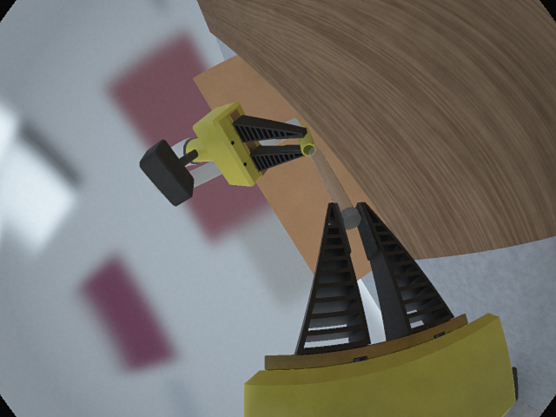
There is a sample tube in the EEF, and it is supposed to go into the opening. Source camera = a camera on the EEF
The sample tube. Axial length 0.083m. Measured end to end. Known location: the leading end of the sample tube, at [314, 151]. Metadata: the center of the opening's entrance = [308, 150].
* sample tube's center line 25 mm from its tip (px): [323, 167]
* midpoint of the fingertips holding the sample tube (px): [345, 208]
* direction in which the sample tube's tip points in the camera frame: [-0.13, -0.69, 0.71]
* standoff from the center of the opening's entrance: 20.0 mm
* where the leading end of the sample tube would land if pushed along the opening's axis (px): [311, 141]

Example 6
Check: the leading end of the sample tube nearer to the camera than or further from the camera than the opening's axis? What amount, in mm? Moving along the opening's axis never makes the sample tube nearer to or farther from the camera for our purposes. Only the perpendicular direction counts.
8.7 mm nearer

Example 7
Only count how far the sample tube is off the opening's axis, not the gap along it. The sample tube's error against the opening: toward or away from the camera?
Toward

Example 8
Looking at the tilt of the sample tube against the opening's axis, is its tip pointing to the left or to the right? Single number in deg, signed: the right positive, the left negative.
-6.7
